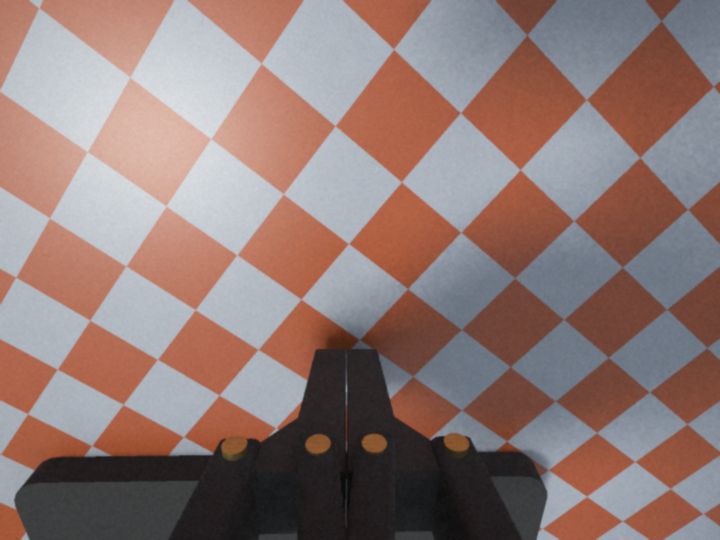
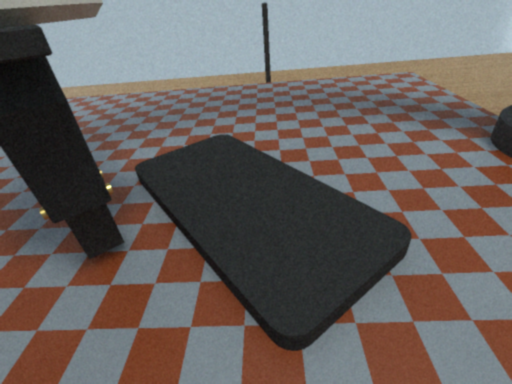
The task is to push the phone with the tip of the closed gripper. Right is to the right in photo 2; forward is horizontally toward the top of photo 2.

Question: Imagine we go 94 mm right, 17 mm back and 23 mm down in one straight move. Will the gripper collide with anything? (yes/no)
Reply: yes
